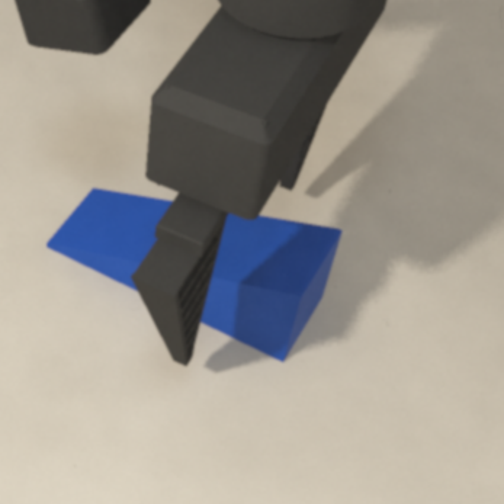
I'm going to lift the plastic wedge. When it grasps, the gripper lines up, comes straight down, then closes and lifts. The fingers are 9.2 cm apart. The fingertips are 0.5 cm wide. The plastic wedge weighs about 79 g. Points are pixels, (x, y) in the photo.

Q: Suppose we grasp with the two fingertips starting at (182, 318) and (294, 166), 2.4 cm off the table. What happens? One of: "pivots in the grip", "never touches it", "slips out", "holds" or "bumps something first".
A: holds
